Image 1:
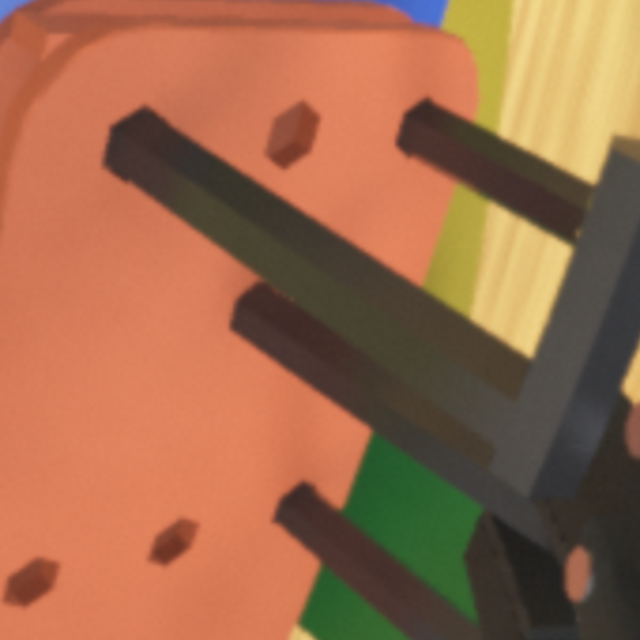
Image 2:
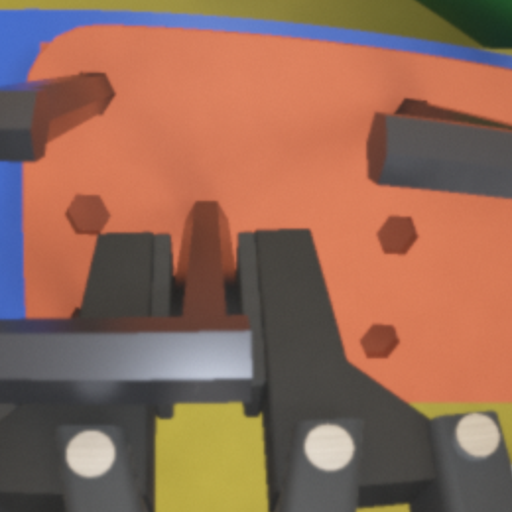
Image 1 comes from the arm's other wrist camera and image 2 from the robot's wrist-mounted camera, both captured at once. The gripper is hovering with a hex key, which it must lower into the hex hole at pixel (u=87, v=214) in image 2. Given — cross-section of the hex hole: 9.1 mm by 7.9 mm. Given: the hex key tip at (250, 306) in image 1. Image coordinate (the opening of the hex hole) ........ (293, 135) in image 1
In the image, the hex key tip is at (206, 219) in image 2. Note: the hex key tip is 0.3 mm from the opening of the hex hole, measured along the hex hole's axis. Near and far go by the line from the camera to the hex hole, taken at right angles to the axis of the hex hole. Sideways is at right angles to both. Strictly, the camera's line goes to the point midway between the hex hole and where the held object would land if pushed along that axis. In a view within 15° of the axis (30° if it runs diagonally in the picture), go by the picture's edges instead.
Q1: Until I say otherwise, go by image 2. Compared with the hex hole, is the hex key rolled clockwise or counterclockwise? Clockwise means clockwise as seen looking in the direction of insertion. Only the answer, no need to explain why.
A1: Counterclockwise
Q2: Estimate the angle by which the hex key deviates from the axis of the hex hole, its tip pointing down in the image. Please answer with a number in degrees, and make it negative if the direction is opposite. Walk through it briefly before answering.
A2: Tip at (206, 219)
50 mm back along its center line: (205, 306)
If it were straight, that would be at (210, 324)
The difference has a component of 18.5 px up in the image
At about 7.96 px/mm, that's 18.5 / 7.96 = 2.3 mm
Its tail end leans asin(2.3 / 50) = 3° that way, so its tip points down in the image
Final answer: 3
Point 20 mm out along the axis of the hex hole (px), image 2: (67, 244)
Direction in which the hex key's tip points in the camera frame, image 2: [-0.04, -0.28, 0.96]
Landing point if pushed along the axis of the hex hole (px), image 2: (206, 218)
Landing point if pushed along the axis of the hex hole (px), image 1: (248, 305)
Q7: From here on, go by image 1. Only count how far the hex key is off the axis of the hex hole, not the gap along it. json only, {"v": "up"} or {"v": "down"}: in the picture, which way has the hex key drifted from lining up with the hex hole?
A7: {"v": "down"}
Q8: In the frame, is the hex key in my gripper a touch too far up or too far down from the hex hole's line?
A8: down
